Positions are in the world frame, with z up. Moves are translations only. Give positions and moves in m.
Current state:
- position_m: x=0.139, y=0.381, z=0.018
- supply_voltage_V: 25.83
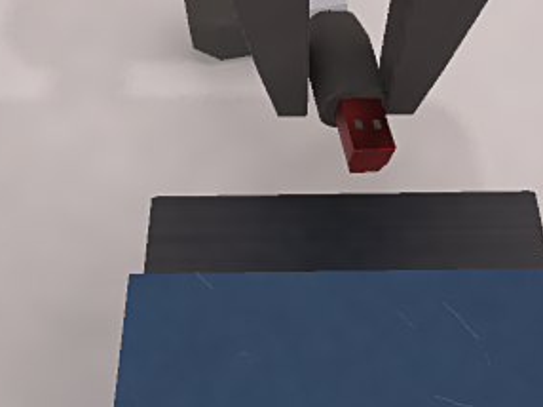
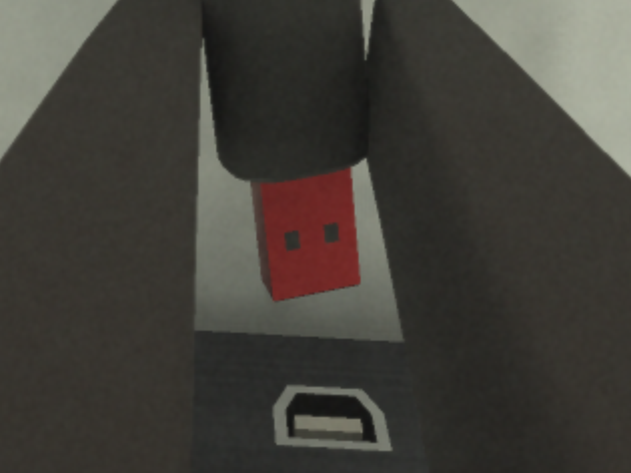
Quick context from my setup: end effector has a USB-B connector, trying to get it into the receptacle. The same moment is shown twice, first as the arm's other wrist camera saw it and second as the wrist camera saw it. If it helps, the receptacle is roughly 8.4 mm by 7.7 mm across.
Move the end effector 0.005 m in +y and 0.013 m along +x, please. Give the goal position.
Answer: x=0.152, y=0.386, z=0.018
